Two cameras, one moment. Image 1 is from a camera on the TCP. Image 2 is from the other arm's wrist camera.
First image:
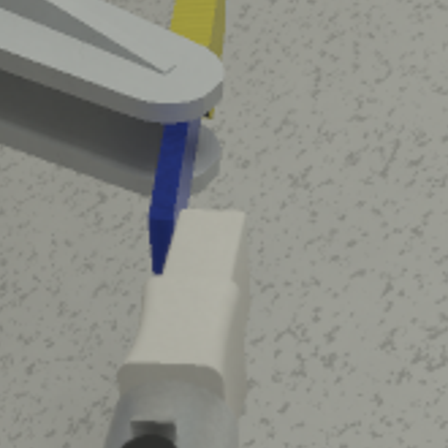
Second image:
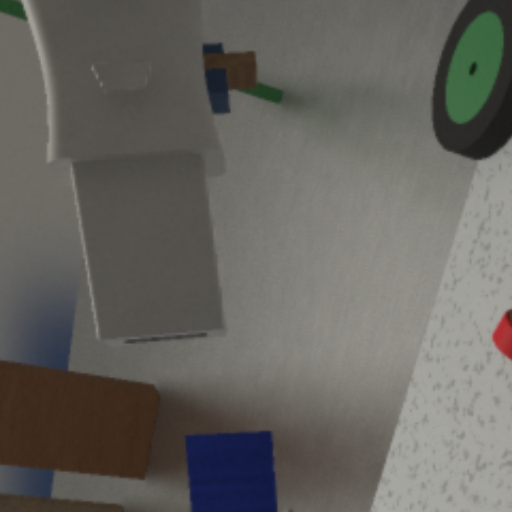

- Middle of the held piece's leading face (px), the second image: (165, 338)
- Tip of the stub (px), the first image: (162, 248)
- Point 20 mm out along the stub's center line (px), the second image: (215, 251)

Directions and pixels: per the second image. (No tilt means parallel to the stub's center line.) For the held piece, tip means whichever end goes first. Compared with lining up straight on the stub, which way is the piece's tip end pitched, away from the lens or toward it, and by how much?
Away from the lens, 3°
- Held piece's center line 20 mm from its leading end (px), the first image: (195, 348)

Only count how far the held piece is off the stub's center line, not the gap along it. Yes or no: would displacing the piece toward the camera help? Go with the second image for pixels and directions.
Yes

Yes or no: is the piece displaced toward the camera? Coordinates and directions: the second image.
No

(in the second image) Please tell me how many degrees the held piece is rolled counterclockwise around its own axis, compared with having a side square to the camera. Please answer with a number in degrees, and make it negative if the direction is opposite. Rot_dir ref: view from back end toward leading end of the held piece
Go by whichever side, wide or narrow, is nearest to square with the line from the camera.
-4
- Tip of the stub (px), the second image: (229, 433)
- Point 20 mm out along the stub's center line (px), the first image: (148, 336)
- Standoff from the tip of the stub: 12.3 mm
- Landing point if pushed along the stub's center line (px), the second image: (174, 441)

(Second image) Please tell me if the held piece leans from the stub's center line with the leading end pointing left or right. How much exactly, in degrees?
3° right

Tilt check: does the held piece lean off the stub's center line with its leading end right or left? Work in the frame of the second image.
Right
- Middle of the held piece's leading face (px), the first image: (216, 258)
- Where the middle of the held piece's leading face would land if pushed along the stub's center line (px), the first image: (222, 205)

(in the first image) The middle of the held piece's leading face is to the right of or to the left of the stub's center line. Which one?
Right

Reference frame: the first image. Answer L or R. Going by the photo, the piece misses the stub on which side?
R
